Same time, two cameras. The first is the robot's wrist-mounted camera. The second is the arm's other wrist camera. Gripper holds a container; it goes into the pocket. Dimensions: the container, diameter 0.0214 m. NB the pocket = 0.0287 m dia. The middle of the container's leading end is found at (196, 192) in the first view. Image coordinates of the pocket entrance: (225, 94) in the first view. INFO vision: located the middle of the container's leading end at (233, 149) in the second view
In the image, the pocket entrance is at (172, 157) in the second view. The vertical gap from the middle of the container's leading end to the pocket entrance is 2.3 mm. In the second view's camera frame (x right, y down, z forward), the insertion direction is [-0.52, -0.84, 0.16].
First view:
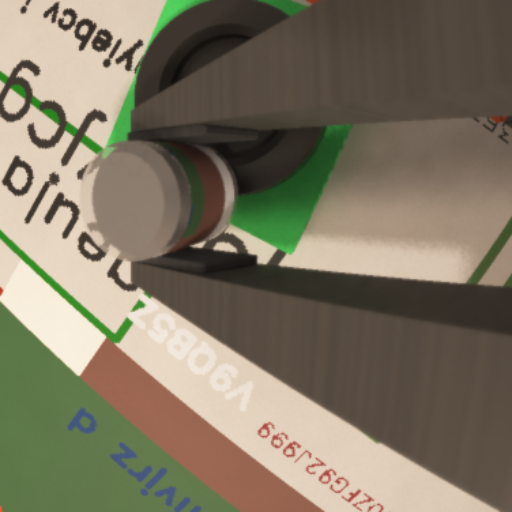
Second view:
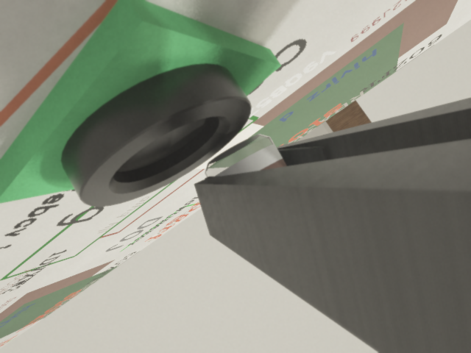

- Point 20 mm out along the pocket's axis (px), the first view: (195, 79)
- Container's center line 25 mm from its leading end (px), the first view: (135, 200)
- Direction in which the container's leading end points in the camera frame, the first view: [0.53, -0.04, 0.84]
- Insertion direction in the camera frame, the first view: [0.42, -0.01, 0.91]
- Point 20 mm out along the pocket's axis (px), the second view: (215, 228)
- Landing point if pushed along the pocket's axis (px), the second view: (229, 142)
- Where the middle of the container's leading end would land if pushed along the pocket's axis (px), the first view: (200, 192)
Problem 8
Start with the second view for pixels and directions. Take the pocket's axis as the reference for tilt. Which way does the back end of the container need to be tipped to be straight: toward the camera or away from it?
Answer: The back end needs to be tipped toward the camera.
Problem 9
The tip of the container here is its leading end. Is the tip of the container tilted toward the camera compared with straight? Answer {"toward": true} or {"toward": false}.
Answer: {"toward": true}
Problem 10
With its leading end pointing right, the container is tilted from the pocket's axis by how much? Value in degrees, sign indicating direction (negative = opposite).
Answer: 3
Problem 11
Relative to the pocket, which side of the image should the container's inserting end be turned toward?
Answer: Left
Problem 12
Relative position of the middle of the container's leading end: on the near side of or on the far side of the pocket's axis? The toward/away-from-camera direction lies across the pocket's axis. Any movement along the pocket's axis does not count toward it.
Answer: Far side
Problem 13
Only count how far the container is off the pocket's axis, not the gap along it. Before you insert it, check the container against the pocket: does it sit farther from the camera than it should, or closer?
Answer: Farther
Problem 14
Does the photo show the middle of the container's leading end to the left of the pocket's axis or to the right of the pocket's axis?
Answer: Right
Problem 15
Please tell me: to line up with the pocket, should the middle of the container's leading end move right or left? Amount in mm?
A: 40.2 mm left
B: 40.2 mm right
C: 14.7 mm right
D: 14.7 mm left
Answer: D
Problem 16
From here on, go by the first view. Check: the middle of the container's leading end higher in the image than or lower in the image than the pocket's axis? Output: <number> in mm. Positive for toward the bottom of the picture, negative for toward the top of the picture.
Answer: 22.7
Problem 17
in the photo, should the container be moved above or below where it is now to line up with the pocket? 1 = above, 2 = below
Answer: 1
